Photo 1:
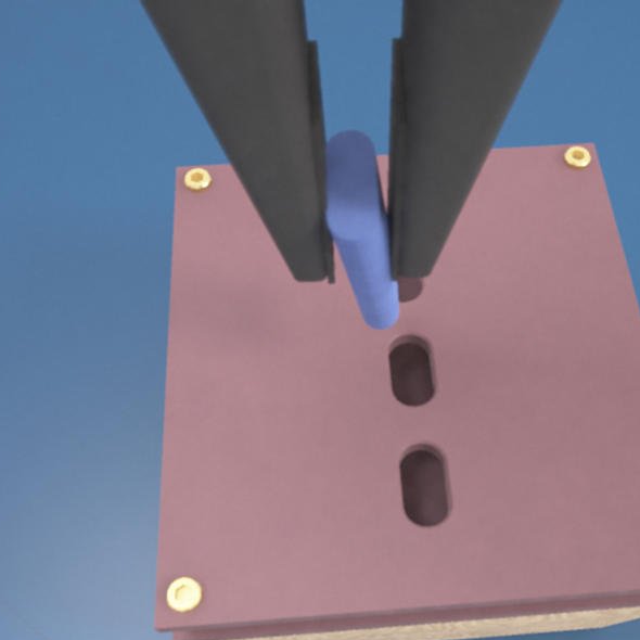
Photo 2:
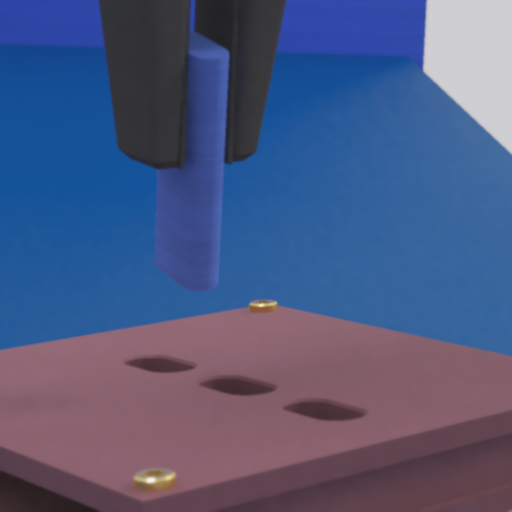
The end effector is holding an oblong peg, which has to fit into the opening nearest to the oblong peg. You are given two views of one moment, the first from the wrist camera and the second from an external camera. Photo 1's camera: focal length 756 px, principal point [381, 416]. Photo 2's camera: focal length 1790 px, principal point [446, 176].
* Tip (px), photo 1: [379, 290]
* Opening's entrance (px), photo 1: [411, 368]
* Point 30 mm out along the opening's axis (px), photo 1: [418, 283]
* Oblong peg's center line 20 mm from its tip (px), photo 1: [369, 251]
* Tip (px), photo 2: [185, 273]
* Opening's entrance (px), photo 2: [236, 384]
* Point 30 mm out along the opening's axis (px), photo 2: [230, 223]
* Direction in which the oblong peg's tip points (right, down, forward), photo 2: [-0.09, 0.91, 0.40]
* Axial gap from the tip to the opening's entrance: 21 mm
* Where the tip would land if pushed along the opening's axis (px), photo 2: [190, 385]
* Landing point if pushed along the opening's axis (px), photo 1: [379, 347]
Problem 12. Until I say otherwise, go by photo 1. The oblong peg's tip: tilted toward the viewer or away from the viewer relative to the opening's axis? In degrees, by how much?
Away, 17 deg
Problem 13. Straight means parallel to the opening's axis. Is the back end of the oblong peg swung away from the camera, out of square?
No
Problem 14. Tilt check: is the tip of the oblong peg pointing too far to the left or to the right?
right
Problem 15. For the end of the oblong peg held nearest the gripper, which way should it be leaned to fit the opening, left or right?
right
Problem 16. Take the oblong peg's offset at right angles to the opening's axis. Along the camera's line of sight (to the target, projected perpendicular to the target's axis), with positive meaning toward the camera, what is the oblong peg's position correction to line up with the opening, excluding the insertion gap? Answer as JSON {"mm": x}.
{"mm": 5}
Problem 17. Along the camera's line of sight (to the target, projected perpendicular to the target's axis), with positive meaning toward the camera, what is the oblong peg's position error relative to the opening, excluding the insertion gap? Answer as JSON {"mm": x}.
{"mm": -5}
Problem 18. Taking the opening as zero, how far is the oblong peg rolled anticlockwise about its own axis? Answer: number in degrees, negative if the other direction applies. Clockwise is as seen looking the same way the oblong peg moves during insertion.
-2
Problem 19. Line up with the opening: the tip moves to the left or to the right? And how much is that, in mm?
Right, 7 mm
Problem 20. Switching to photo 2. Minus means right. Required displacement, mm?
-8 mm
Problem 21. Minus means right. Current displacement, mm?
8 mm
